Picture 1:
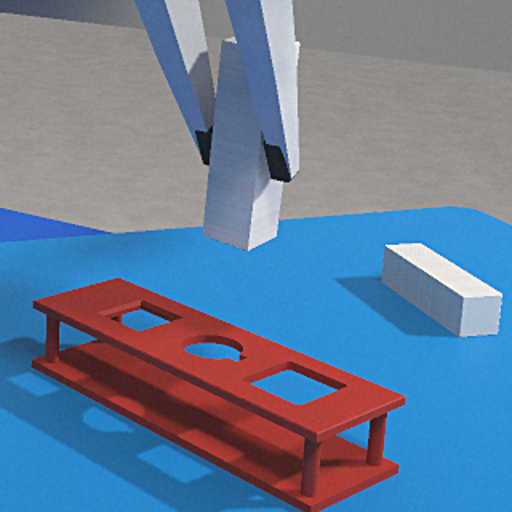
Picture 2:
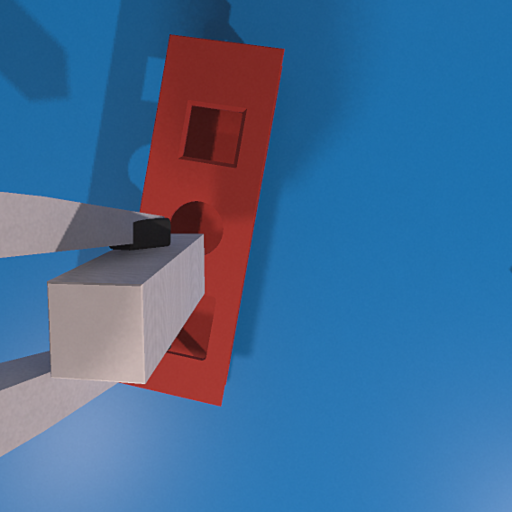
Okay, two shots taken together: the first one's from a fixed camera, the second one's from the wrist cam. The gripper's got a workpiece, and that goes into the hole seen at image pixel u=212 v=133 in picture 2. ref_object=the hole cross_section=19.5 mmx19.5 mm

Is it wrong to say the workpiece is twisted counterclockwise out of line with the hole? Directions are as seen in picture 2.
No
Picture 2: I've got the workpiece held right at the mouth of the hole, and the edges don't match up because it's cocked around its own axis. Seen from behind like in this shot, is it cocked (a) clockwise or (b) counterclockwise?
b
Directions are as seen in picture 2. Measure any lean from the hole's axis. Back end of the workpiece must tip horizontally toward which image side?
Right
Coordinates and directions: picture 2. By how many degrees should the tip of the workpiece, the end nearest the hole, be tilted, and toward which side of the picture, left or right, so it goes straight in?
3° to the left
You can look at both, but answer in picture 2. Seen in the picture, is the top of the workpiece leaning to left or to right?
left
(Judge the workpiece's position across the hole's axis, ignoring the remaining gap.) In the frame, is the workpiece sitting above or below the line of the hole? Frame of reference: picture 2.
Below
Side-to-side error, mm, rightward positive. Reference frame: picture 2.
-7 mm
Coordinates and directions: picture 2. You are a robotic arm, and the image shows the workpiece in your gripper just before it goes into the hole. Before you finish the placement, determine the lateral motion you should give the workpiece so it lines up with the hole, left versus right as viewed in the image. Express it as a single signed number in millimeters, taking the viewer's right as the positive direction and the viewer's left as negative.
+7 mm
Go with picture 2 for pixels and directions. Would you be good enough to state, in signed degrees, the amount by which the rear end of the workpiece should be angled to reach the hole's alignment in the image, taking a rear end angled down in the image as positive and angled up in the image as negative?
-5°
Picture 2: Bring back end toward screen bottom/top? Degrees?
Toward screen top, 5°
